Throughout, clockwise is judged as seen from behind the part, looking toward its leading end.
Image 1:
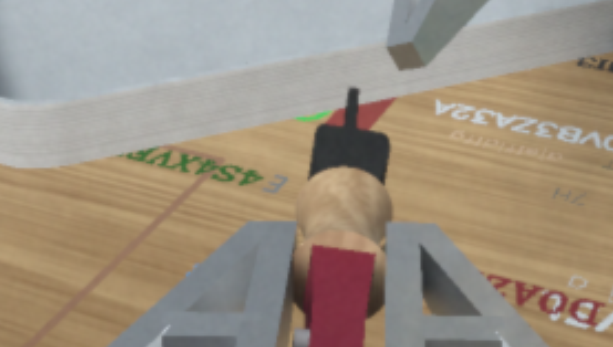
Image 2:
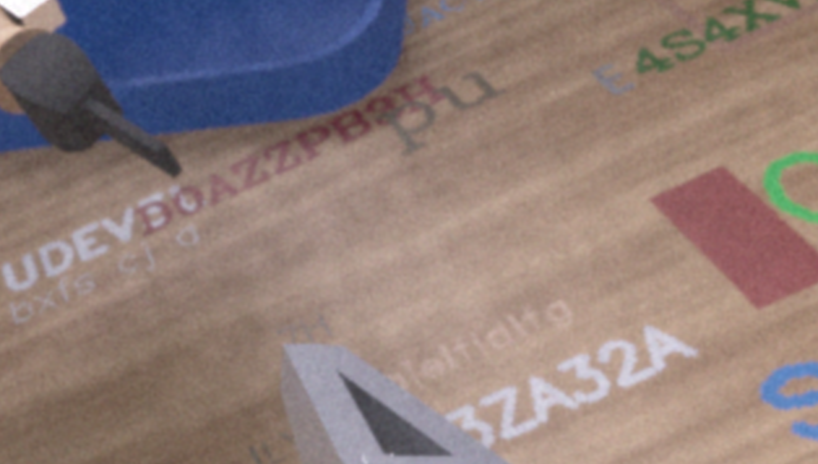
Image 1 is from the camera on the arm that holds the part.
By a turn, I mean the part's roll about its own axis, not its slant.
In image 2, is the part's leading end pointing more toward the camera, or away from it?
Toward

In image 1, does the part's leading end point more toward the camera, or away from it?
Away
